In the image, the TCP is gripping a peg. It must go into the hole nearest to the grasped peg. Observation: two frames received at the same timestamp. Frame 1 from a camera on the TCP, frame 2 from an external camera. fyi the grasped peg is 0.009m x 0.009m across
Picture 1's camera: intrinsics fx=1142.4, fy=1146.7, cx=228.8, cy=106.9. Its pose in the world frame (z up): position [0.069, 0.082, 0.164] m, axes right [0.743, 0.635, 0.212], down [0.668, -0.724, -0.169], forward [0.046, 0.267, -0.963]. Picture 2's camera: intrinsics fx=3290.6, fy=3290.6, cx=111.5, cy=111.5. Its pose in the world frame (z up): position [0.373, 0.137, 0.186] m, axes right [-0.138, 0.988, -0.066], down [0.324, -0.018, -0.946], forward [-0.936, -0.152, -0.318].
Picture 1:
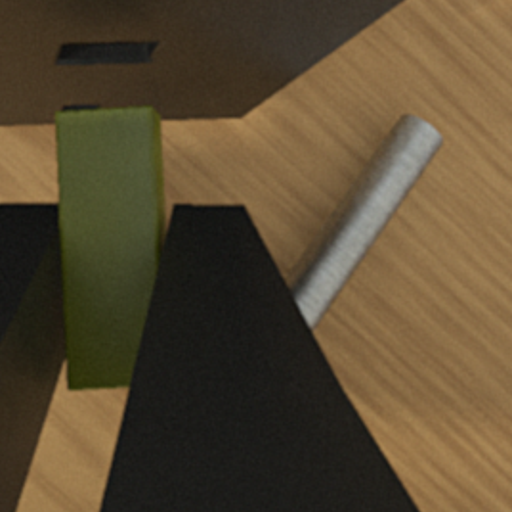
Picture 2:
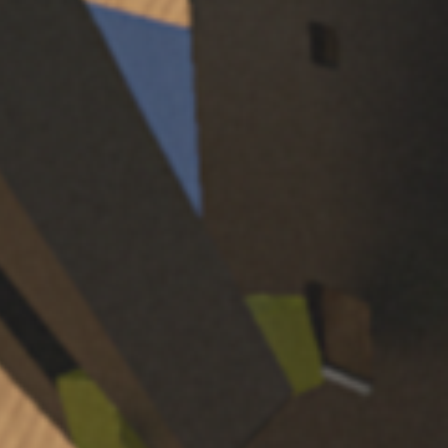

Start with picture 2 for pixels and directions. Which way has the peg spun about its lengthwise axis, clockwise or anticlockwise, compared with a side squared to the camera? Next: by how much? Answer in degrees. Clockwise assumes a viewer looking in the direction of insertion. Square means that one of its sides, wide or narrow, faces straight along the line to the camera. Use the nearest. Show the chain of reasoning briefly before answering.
Across its leading end, its midline runs from (277, 295) to (300, 380)
Square to the camera, that would run from (271, 296) to (307, 379)
So it's rolled about 16° clockwise
Final answer: 16 degrees clockwise

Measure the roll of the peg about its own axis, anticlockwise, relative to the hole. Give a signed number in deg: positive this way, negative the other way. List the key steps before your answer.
Across its leading end, its midline runs from (277, 295) to (300, 380)
Matched to the hole, that would run from (284, 297) to (293, 378)
So it's rolled about 14° anticlockwise
Final answer: 14

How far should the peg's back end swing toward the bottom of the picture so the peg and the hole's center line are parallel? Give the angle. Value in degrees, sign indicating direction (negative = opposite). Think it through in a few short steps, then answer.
Leading end at (288, 337)
20 mm back along its center line: (132, 406)
If it were straight, that would be at (131, 394)
The difference has a component of 11.4 px toward the bottom of the picture
At about 10.25 px/mm, that's 11.4 / 10.25 = 1.1 mm
Its back end leans asin(1.1 / 20) = 3° that way, so its leading end points toward the top of the picture
Final answer: -3

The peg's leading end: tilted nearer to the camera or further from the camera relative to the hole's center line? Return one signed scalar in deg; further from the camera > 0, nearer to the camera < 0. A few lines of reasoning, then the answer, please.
If it were straight, the peg would be seen about 55° from end-on
It's seen about 57° from end-on
Its back end leans 57 - 55 = 2° further from the camera, so its leading end points nearer to the camera
Final answer: -2
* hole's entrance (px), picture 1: (109, 53)
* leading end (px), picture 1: (109, 112)
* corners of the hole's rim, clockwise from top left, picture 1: (64, 43), (163, 42), (149, 62), (57, 64)
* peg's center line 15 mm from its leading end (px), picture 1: (117, 272)
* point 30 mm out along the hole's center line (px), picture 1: (125, 369)
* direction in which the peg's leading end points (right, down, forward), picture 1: [-0.06, -0.99, 0.10]
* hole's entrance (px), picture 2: (338, 335)
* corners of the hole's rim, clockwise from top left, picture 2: (307, 281), (366, 305), (369, 390), (311, 365)
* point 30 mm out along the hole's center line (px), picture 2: (102, 421)
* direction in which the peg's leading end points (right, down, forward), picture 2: [0.79, -0.30, 0.53]
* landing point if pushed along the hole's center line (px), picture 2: (334, 321)
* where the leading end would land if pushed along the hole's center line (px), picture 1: (106, 50)
